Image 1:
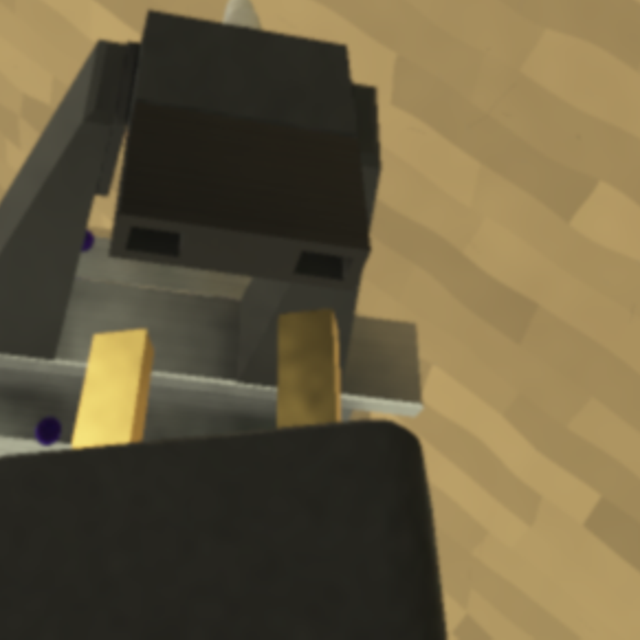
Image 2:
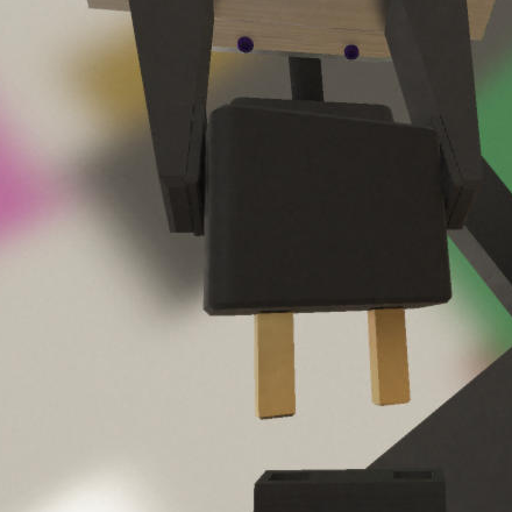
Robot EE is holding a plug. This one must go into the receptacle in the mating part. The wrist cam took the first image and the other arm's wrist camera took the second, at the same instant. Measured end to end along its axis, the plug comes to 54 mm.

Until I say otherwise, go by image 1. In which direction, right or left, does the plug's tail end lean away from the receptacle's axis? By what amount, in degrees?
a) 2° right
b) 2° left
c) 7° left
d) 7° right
b

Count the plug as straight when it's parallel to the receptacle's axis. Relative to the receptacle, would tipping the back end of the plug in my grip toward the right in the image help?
Yes
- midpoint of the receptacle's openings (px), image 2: [351, 475]

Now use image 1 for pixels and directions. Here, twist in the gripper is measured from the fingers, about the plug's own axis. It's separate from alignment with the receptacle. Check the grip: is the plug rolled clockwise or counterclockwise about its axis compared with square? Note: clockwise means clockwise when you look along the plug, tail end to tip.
counterclockwise
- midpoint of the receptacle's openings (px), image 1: [240, 254]
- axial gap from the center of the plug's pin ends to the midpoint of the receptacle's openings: 11.2 mm
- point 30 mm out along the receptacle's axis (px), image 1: [236, 503]
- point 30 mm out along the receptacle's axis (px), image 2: [351, 305]

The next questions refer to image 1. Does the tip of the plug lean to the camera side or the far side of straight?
It leans to the far side, by 3°.

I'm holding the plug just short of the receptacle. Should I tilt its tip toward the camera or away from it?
Toward the camera.
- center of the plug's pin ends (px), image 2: [335, 410]

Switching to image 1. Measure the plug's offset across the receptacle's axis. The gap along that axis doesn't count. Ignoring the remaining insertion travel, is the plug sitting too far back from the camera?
No.

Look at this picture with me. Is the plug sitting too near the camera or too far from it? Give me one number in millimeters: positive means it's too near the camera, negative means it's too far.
+0.9 mm
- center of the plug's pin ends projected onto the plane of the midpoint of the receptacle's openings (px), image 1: [218, 249]
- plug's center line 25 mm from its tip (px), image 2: [330, 273]
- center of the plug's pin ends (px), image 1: [216, 329]
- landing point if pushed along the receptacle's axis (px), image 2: [335, 475]

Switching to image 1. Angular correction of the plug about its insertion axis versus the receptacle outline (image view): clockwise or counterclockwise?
clockwise

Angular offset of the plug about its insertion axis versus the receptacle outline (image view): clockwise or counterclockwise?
counterclockwise

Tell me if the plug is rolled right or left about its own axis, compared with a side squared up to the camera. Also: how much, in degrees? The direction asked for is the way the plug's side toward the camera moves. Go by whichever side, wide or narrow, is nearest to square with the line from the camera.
14° left
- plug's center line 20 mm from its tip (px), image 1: [202, 505]
